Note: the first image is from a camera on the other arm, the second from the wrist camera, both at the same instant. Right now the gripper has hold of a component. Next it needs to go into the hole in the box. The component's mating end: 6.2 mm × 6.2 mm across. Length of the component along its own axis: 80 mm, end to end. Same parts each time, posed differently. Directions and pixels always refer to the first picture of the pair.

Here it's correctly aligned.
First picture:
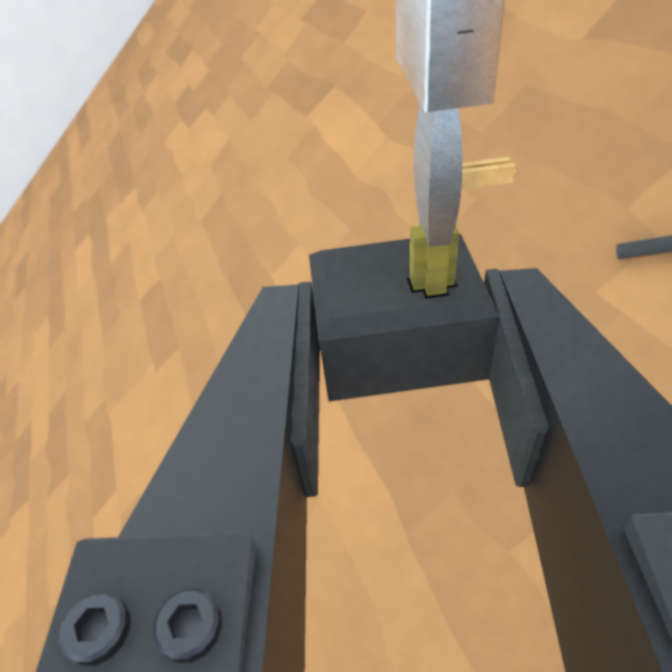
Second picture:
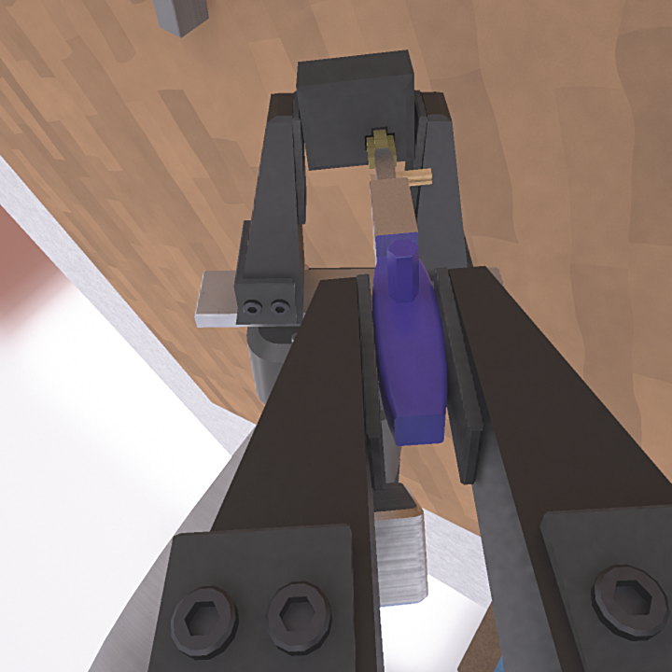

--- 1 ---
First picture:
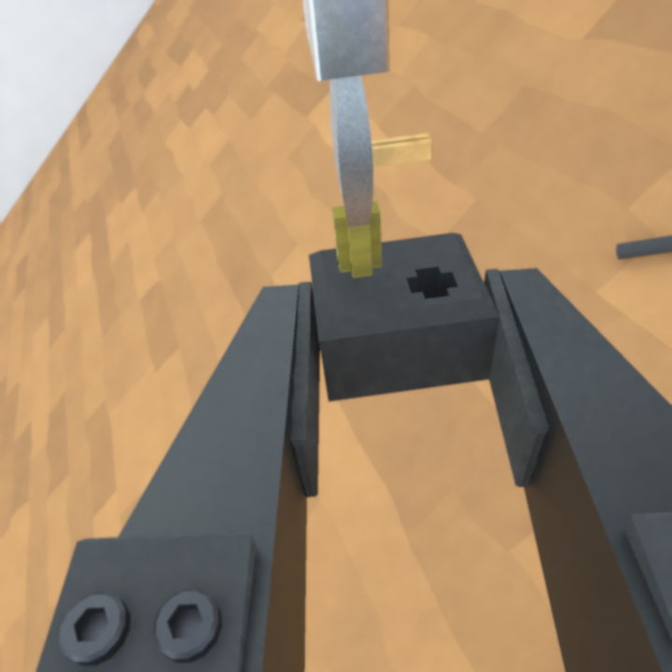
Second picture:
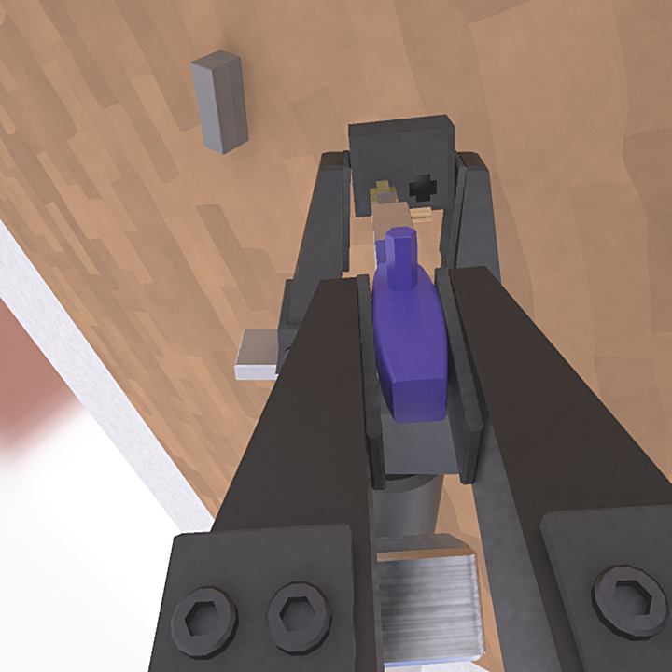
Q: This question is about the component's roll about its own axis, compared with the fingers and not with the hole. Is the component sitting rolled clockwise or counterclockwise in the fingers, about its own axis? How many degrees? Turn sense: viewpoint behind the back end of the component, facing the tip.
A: 0 deg

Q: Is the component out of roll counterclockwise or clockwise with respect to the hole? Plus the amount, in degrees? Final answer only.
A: 0 deg
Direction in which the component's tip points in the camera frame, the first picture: [0.09, 0.71, 0.70]
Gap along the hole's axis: 4.1 mm

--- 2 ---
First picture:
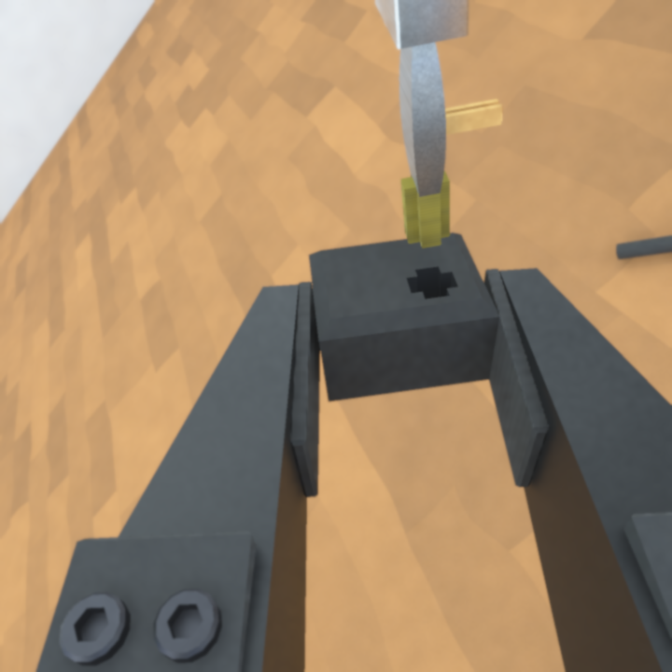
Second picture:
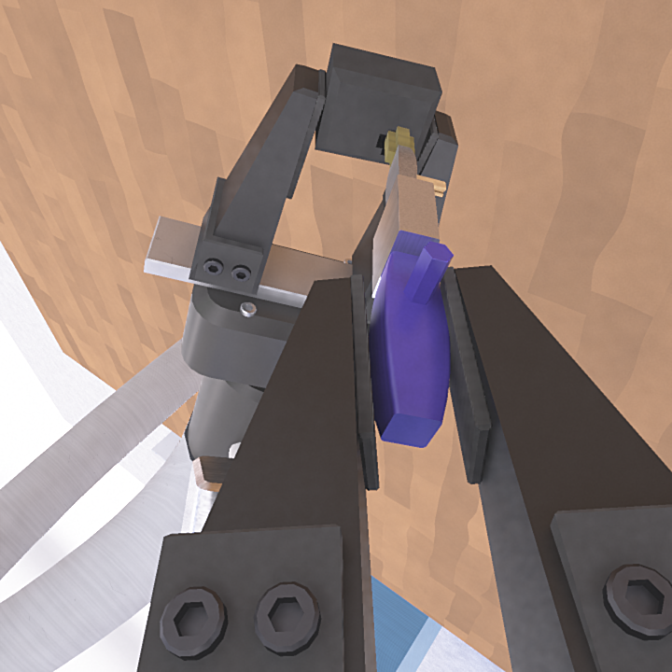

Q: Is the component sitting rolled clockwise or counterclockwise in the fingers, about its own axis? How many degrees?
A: 20 deg clockwise

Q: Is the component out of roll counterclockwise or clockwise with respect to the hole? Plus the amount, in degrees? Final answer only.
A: 1 deg clockwise
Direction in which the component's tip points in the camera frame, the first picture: [0.15, 0.69, 0.71]
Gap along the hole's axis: 5.6 mm
